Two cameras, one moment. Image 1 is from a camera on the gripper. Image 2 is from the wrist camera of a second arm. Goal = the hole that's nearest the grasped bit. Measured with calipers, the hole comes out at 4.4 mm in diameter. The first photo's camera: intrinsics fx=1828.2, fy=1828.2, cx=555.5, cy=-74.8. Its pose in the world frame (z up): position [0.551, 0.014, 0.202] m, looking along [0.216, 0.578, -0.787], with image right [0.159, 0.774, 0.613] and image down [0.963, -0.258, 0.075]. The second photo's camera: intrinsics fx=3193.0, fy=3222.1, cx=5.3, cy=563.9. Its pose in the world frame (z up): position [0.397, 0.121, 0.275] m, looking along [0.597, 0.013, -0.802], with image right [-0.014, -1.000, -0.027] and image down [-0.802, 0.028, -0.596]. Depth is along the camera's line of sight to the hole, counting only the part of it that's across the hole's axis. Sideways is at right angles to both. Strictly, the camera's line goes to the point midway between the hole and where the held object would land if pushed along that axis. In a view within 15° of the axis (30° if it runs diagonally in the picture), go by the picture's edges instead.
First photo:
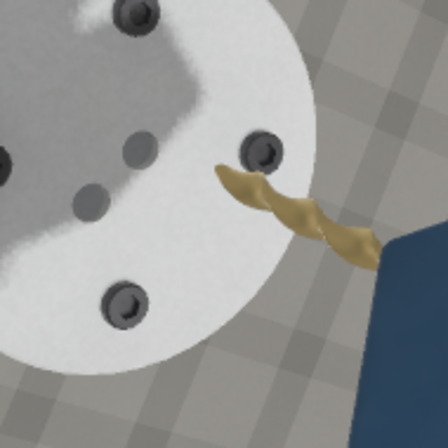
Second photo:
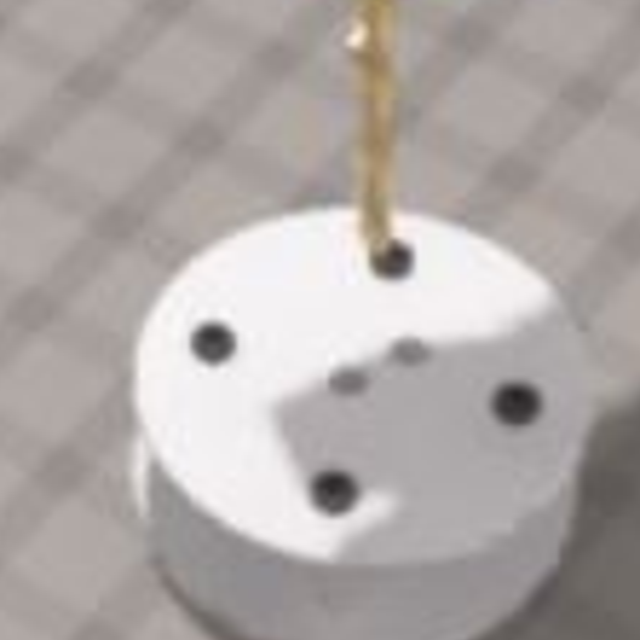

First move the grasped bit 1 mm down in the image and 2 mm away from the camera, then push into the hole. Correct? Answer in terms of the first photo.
Not yet. Swing the grasped bit's back end 4 degrees up in the image and 6 degrees towards the camera, pivoting on its leading end. Then make that move, and slide it straight in.
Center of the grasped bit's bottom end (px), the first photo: (227, 174)
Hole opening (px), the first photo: (140, 150)
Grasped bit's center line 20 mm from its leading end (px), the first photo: (342, 236)
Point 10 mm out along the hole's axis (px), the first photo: (181, 166)
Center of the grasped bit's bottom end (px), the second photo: (372, 245)
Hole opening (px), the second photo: (347, 380)
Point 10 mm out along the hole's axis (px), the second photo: (353, 317)
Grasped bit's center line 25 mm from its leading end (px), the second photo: (375, 38)
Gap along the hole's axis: 23 mm
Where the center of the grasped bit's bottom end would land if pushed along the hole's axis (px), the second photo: (358, 394)
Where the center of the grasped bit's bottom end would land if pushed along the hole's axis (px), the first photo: (129, 136)
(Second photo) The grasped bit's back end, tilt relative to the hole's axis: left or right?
Left
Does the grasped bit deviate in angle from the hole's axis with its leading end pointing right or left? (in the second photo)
Right
